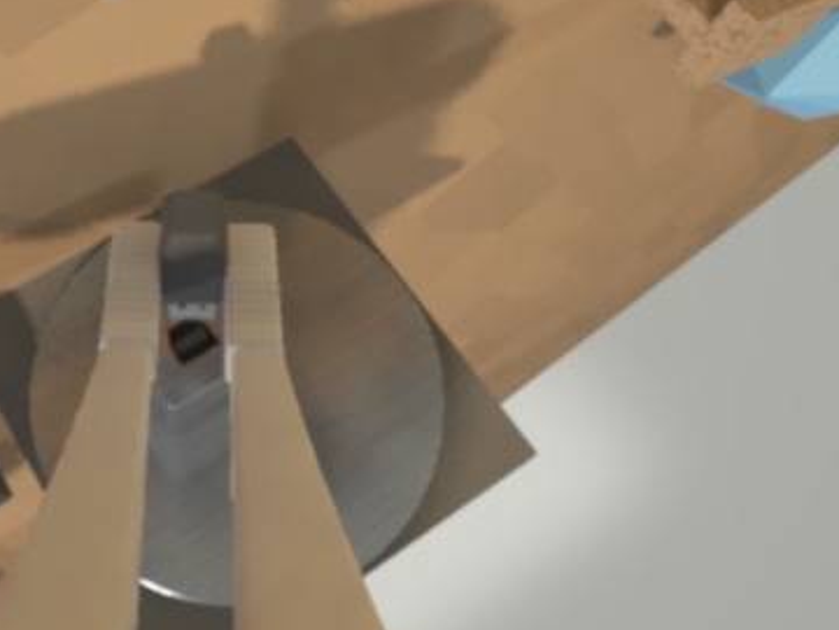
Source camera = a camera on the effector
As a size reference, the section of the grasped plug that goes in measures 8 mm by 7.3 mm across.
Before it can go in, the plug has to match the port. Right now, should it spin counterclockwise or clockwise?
counterclockwise
